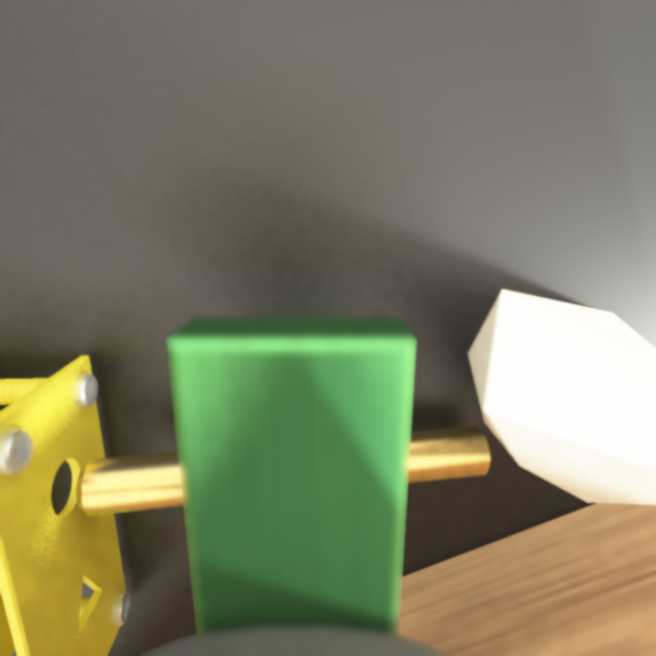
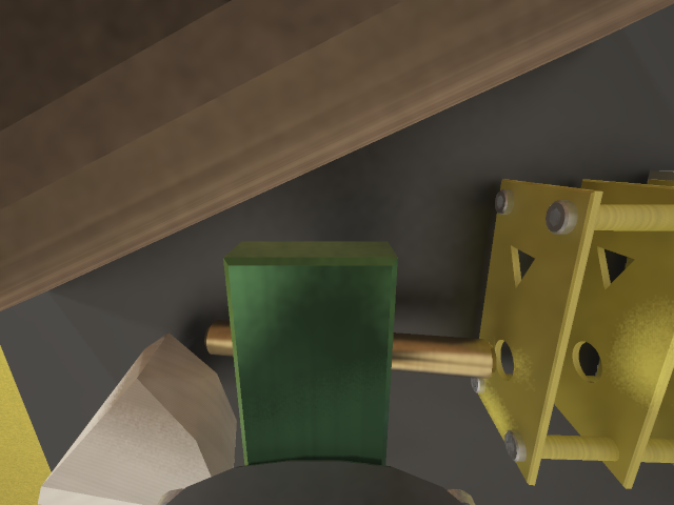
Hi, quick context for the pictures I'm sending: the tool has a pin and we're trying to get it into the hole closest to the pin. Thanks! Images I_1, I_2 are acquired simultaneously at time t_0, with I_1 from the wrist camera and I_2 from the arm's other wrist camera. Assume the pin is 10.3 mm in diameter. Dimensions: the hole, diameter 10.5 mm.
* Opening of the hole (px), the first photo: (66, 487)
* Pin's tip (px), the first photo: (83, 487)
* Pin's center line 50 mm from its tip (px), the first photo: (343, 463)
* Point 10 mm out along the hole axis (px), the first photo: (120, 485)
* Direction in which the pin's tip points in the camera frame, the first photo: [-0.99, 0.05, -0.14]
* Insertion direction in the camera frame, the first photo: [-1.00, 0.01, -0.04]
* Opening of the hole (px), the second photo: (503, 359)
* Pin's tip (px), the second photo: (491, 359)
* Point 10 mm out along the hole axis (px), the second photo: (465, 359)
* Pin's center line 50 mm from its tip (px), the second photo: (309, 344)
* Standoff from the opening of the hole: 3 mm
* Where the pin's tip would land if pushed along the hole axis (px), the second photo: (503, 359)
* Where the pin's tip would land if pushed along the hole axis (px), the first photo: (66, 487)

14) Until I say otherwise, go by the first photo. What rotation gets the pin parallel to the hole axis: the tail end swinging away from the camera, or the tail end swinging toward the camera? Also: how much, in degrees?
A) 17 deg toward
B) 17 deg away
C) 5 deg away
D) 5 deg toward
D

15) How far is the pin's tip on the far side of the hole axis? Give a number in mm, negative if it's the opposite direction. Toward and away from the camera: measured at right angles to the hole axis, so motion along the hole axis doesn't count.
0
